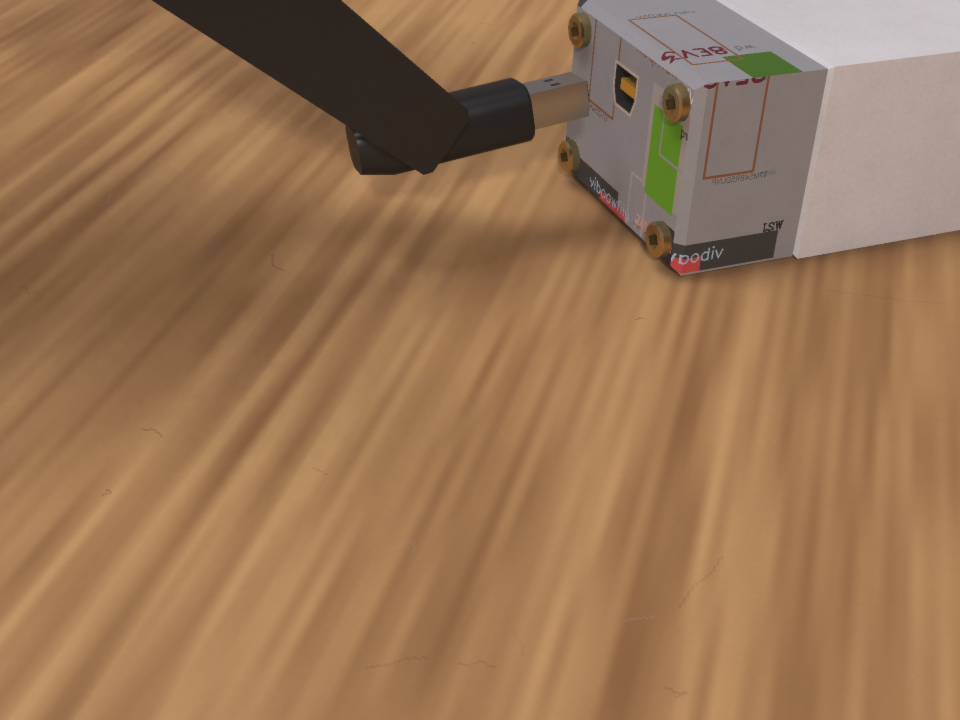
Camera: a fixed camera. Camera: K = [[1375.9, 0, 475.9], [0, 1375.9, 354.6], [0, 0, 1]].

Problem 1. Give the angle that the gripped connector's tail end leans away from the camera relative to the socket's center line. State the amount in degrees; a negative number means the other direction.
6
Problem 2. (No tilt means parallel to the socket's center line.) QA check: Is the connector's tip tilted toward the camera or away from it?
The tip is tilted 6° toward the camera.
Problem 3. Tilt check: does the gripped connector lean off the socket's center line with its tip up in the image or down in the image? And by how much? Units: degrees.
up, 6°
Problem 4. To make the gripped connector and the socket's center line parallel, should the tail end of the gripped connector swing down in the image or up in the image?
up
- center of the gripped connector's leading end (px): (581, 94)
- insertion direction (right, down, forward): [0.92, -0.17, 0.34]
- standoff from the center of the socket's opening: 9 mm
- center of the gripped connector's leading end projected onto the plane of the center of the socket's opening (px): (624, 89)
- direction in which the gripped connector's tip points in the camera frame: [0.94, -0.27, 0.22]
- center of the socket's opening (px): (624, 89)
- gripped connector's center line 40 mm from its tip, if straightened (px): (383, 118)
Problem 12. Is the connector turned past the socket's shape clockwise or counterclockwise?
counterclockwise
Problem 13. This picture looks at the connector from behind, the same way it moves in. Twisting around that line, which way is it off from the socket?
Counterclockwise.
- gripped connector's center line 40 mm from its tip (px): (382, 143)
